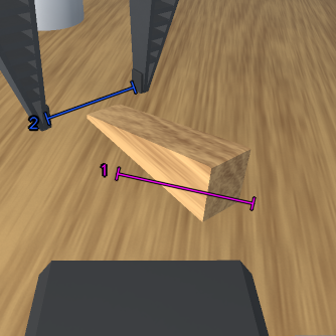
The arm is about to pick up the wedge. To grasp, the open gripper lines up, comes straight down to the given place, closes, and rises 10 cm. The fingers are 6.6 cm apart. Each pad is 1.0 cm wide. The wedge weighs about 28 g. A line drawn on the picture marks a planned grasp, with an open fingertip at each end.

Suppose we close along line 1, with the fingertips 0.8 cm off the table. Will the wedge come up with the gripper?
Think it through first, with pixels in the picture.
Open fingertips: (117, 173) and (252, 203)
Way in: clear.
The fingers overlap it by 2.4 cm from their tips.
They meet a corner or a slope.
That's too steep for friction to hold.
Answer: No
